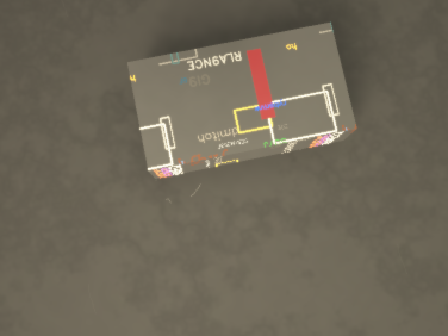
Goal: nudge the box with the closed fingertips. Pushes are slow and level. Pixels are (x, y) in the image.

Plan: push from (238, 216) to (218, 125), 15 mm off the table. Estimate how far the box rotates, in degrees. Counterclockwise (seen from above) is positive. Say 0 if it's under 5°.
-19
